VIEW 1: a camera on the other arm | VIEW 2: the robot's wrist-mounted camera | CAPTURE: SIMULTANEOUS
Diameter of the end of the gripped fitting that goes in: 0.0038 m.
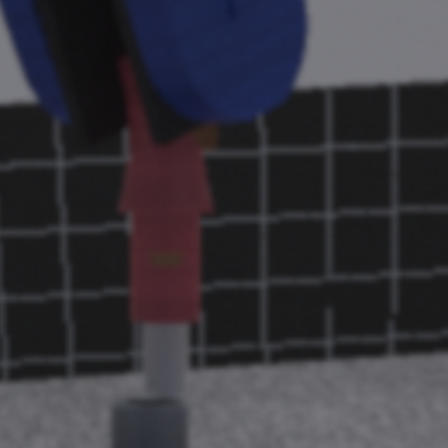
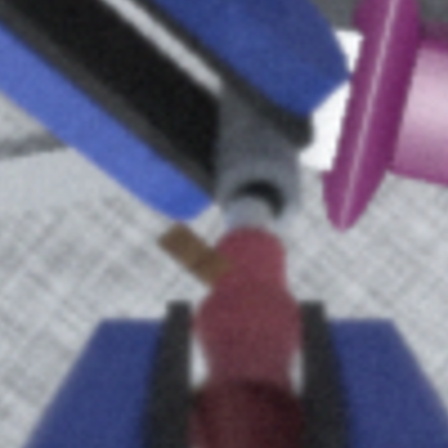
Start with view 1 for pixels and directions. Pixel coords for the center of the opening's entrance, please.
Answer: (149,400)
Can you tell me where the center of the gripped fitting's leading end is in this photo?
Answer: (165,392)
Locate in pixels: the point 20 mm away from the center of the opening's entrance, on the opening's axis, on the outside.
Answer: (149,174)
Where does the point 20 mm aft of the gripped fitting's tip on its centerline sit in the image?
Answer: (165,166)
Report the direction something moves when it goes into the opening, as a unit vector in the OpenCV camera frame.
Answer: [0.00, 0.99, 0.13]
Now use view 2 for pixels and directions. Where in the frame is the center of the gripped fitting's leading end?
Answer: (248,217)
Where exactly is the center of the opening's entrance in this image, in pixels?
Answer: (259,202)
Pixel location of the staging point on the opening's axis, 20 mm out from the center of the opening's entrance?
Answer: (262,337)
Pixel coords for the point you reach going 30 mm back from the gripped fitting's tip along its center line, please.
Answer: (249,438)
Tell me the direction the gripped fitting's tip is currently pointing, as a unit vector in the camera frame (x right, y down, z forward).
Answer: [0.00, -0.48, 0.88]
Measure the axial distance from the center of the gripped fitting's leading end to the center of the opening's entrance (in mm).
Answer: 1 mm
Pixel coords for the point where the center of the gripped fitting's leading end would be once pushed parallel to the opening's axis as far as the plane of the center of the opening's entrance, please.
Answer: (248,213)
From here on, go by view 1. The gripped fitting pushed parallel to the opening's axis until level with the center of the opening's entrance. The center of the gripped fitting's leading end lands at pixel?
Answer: (165,400)
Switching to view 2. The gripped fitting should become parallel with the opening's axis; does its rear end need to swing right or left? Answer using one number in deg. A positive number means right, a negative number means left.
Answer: 0
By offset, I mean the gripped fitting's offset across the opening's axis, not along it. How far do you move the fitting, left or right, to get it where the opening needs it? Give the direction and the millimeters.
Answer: 1 mm right
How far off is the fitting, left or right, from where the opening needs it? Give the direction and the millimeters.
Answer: 1 mm left
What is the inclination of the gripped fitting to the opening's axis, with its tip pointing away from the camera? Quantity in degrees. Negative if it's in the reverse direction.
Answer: 0
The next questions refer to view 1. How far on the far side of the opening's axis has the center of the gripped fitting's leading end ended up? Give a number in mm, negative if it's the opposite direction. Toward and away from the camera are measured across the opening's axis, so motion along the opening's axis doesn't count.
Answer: 0
